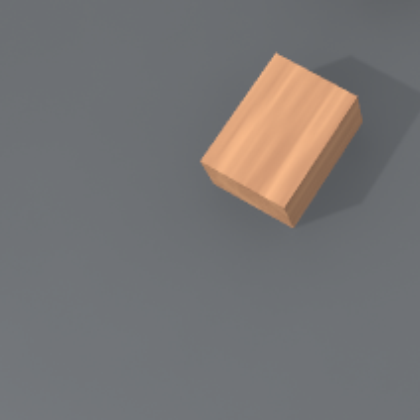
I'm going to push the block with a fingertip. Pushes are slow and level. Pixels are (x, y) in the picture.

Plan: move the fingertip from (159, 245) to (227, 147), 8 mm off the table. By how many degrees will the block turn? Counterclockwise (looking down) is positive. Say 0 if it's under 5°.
-18
